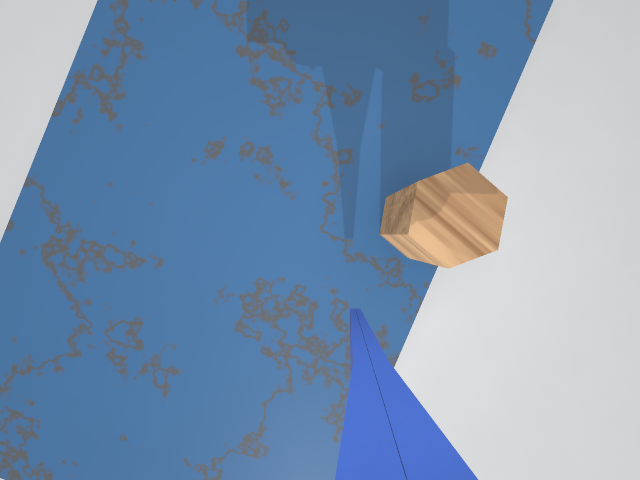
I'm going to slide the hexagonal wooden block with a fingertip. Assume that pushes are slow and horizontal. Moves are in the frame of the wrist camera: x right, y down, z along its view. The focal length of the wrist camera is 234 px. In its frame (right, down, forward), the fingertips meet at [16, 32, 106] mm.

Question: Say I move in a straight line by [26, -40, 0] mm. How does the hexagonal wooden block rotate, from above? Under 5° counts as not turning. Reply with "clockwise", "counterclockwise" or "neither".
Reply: clockwise
